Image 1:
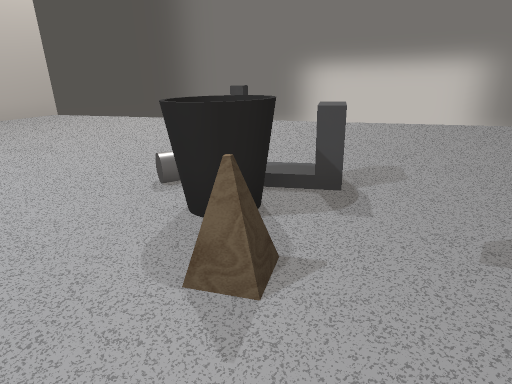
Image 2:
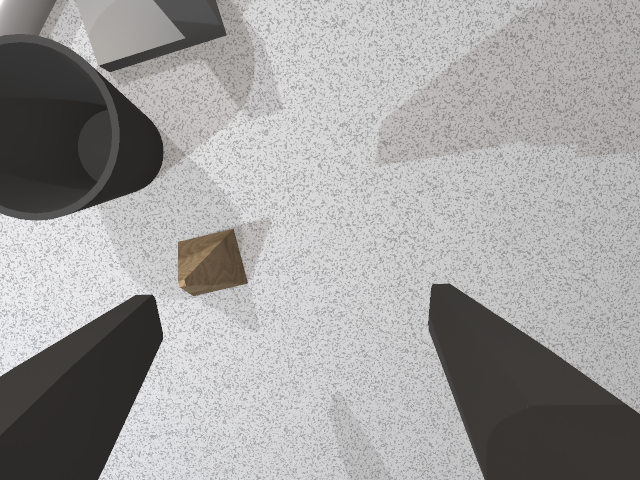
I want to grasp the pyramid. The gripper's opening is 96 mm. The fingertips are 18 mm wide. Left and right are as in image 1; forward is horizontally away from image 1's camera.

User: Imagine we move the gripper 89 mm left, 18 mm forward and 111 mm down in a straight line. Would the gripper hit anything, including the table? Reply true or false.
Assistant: false
